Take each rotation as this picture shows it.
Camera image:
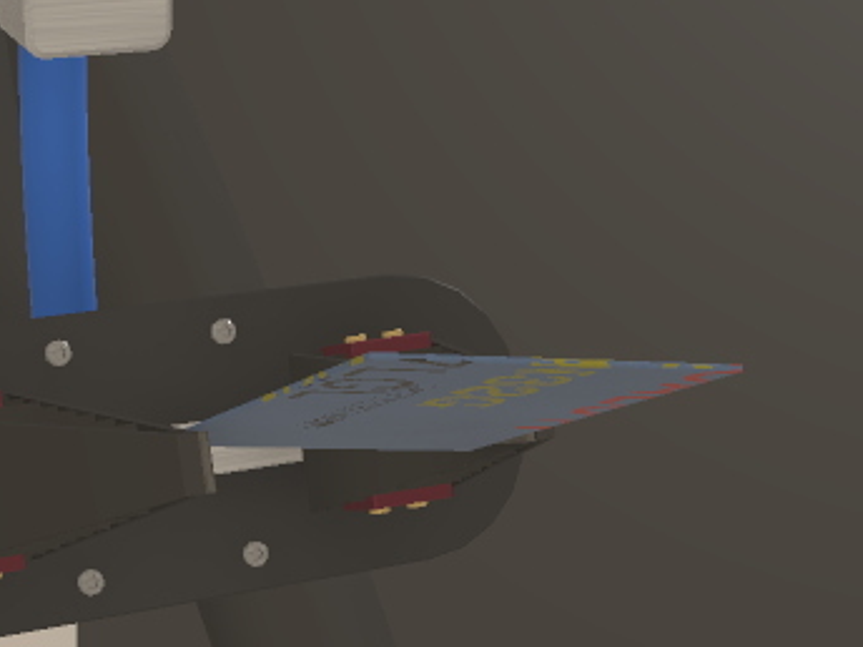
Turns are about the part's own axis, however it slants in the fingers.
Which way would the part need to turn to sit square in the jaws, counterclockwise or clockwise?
counterclockwise
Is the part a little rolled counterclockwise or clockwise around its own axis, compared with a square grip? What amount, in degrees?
clockwise, 9 deg
